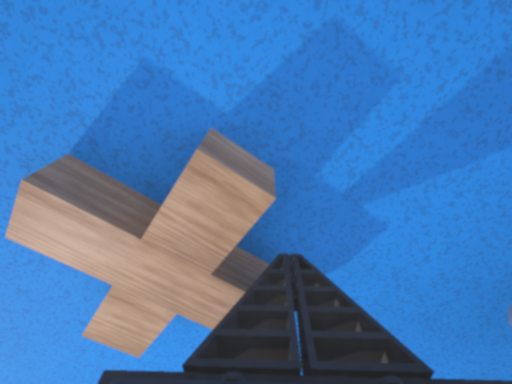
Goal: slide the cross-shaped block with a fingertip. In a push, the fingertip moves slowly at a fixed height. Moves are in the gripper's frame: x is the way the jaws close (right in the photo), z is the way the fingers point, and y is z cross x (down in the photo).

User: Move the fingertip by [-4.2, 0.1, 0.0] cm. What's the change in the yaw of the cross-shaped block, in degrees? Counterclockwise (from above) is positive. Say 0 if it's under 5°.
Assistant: 0
